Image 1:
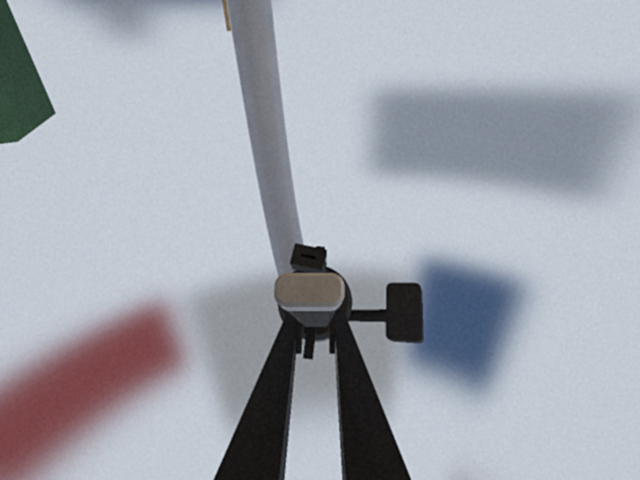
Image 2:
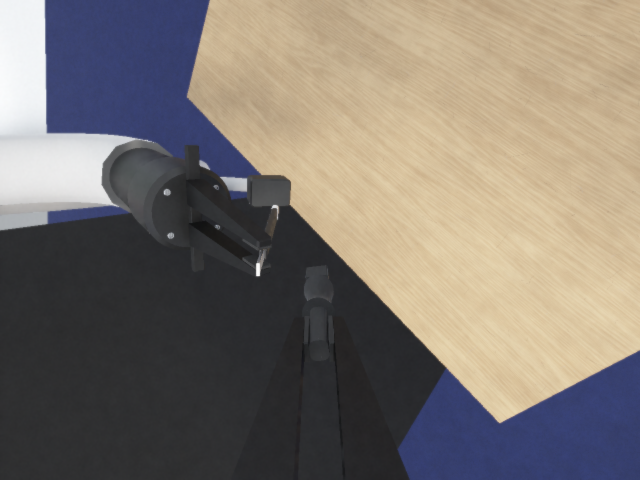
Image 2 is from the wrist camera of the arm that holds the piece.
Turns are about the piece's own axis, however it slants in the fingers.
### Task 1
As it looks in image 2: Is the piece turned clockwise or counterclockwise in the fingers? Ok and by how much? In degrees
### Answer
6° counterclockwise
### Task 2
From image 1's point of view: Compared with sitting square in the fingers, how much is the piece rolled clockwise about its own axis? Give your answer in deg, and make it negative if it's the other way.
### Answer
6
